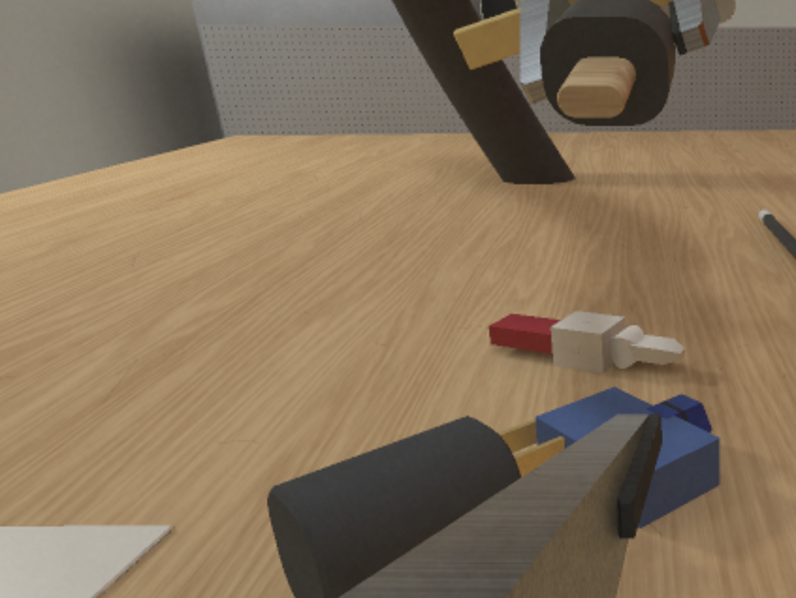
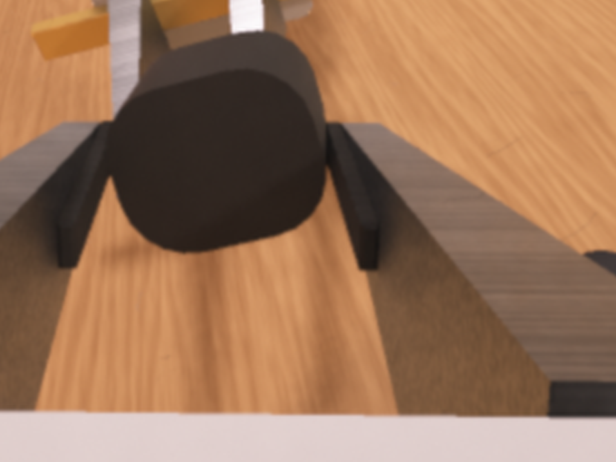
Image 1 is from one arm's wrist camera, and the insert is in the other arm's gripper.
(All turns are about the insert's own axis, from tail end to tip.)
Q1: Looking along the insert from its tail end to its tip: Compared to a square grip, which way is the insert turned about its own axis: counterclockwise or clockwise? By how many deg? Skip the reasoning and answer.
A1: counterclockwise, 17 degrees
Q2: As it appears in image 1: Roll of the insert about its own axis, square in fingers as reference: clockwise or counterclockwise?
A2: clockwise
